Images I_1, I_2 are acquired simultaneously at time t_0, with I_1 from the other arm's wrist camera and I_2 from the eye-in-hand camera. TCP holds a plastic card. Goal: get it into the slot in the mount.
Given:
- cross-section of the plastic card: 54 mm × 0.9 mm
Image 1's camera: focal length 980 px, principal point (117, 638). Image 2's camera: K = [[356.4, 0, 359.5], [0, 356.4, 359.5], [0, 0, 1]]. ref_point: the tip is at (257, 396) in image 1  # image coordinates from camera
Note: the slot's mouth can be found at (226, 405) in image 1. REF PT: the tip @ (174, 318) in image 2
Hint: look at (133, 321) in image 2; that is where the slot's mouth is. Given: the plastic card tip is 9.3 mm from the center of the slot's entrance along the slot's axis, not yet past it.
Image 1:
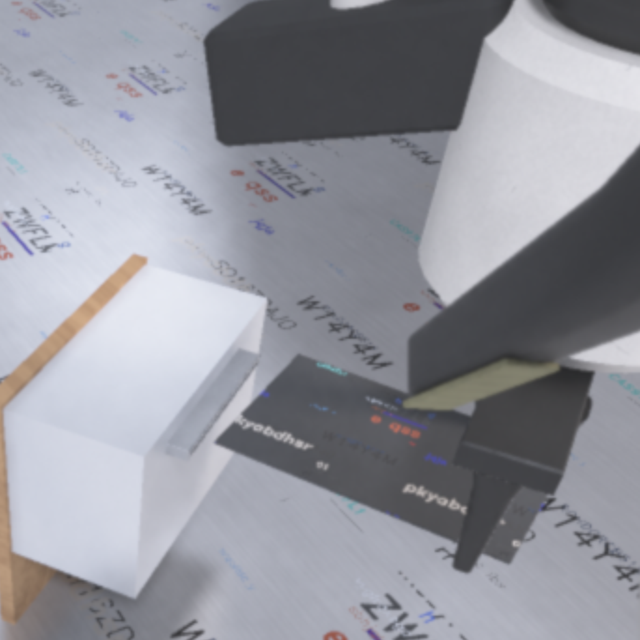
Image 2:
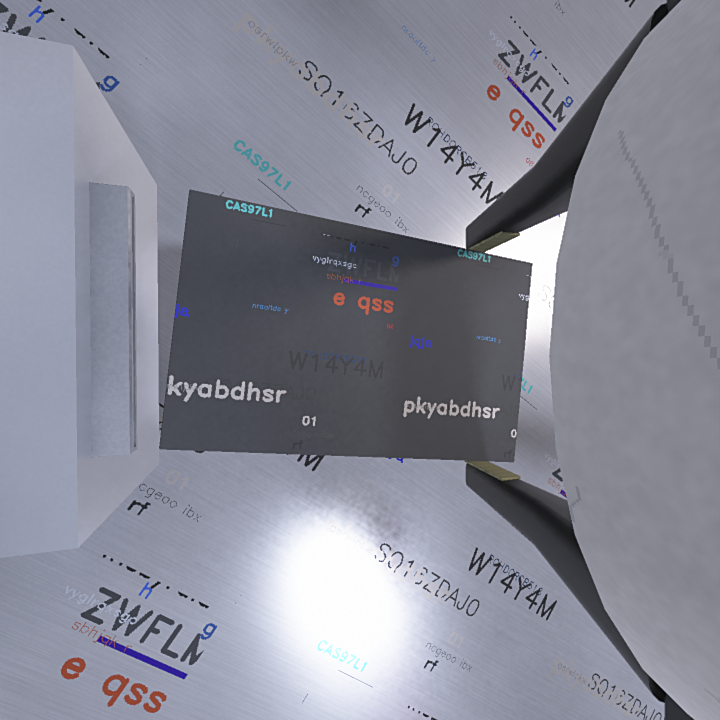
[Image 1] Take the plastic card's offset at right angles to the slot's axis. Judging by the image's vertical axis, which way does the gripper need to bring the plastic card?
Down
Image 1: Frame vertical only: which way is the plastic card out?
Toward the top
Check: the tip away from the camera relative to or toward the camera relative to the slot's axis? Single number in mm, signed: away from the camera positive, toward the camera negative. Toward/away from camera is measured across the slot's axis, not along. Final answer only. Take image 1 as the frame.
-3.5
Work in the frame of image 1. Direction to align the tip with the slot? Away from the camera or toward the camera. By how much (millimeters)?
away, 3.5 mm
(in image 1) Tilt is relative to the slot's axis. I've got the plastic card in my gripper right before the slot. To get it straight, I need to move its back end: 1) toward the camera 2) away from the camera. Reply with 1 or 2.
2
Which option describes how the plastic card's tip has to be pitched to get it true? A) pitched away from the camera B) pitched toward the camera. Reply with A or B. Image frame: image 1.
B
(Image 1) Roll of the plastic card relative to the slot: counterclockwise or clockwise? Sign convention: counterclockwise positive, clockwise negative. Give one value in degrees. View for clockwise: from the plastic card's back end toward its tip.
0
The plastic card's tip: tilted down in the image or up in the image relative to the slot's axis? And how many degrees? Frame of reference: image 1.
up, 4°
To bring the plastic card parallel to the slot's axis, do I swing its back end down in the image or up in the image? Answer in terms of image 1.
up
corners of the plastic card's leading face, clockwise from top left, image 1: (296, 355), (295, 357), (215, 441), (216, 438)
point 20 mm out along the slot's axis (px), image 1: (287, 424)
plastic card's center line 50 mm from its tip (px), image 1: (415, 457)
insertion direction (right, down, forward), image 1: [-0.89, -0.35, 0.27]
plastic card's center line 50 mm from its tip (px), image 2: (399, 346)
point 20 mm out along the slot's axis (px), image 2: (231, 323)
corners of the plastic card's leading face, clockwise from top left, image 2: (188, 195), (189, 197), (160, 441), (159, 442)
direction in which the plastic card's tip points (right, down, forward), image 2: [-0.96, -0.11, -0.26]
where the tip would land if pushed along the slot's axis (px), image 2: (123, 317)
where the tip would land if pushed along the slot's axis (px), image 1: (229, 387)
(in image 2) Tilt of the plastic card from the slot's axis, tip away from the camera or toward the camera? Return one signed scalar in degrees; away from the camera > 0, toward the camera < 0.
+1
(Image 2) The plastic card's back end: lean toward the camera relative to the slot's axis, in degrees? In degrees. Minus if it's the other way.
+1
